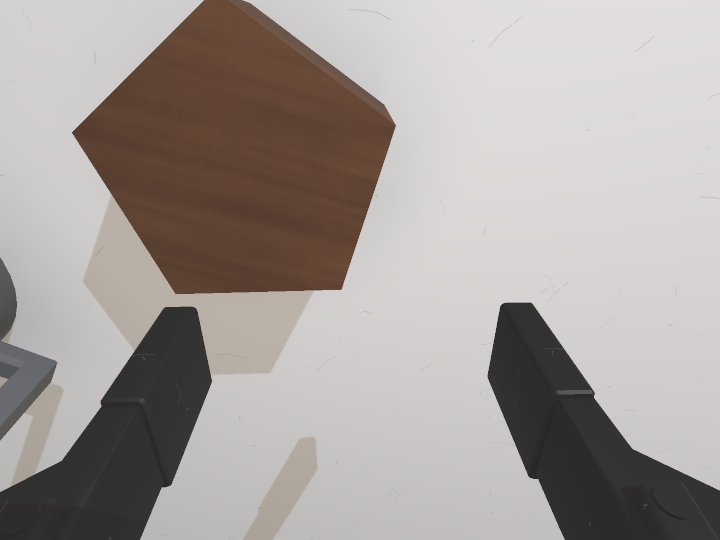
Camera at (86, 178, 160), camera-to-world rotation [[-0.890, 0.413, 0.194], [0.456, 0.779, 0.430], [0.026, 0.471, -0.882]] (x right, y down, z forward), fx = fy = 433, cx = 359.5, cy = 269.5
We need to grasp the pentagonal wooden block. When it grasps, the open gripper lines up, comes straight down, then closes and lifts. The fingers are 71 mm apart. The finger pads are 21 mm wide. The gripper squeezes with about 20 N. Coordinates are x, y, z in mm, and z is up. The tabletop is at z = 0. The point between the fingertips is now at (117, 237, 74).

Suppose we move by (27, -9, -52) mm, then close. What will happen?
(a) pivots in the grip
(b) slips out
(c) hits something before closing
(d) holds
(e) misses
d

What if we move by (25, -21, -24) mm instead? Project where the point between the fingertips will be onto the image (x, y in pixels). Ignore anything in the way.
(236, 274)

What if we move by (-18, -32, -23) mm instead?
(355, 171)

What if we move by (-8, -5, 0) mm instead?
(372, 317)

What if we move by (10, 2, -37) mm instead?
(325, 290)

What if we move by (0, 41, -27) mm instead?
(405, 379)

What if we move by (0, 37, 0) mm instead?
(411, 436)

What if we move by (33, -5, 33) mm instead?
(186, 501)

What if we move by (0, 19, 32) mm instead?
(395, 508)
